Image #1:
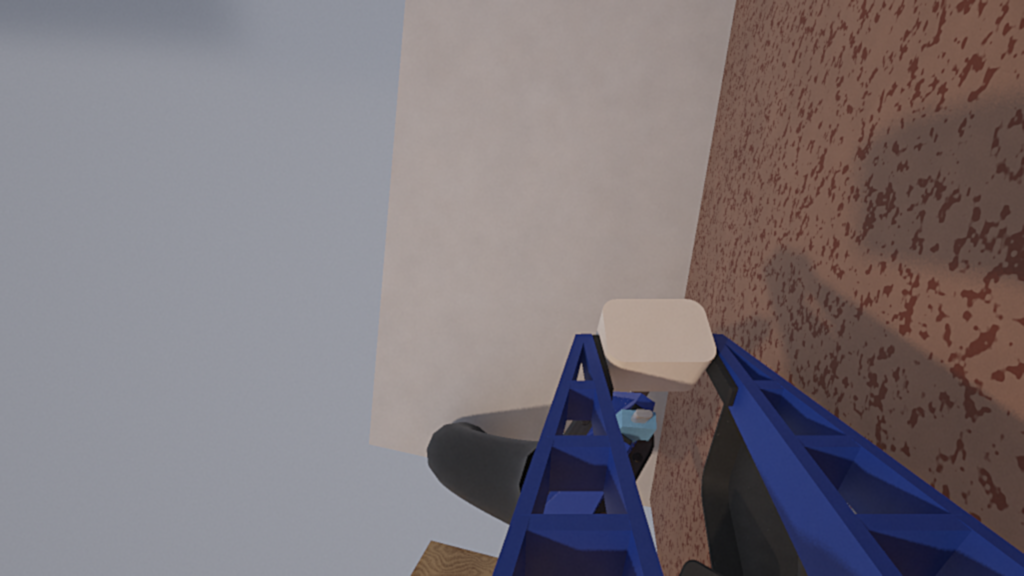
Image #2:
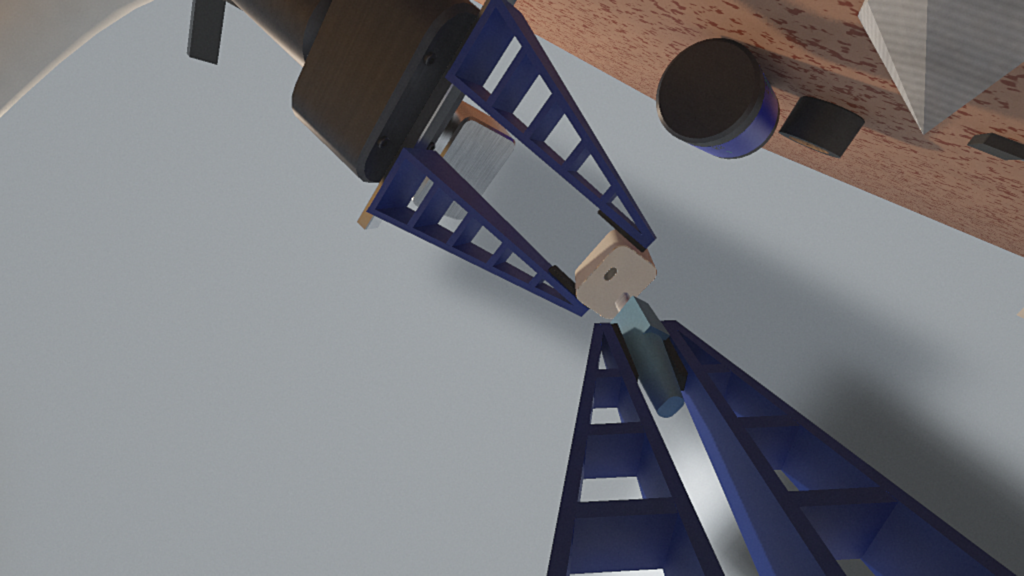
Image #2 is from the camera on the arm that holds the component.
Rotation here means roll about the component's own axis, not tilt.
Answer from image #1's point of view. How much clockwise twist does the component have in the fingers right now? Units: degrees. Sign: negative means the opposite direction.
-31

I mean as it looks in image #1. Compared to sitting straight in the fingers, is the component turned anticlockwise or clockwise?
anticlockwise

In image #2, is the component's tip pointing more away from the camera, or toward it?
away

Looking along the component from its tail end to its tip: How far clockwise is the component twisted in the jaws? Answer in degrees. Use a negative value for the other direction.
31

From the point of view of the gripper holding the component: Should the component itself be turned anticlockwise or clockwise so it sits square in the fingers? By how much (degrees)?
anticlockwise, 31°
